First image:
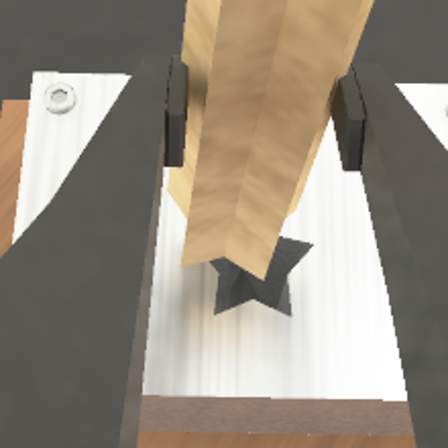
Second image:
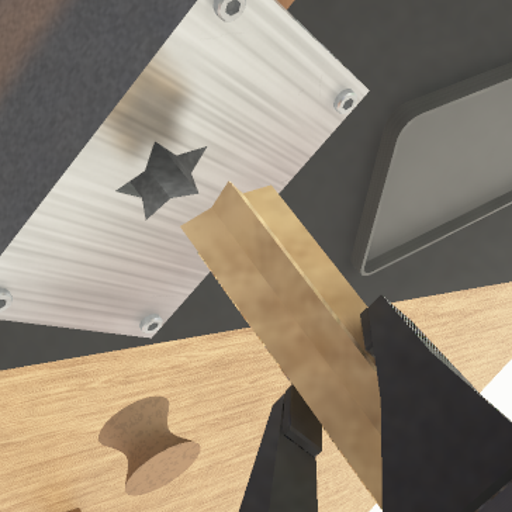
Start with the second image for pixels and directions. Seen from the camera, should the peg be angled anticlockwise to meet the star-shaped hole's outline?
Yes

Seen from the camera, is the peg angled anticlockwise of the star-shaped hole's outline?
No

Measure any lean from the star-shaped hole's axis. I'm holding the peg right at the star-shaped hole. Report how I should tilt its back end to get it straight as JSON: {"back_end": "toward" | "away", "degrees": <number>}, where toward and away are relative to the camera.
{"back_end": "toward", "degrees": 6}

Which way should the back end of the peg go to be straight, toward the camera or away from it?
Toward the camera, by 6°.

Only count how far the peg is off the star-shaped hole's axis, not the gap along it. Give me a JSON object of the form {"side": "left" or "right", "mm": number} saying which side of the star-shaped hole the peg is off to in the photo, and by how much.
{"side": "right", "mm": 5.3}

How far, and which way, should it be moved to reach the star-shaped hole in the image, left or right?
5.3 mm left
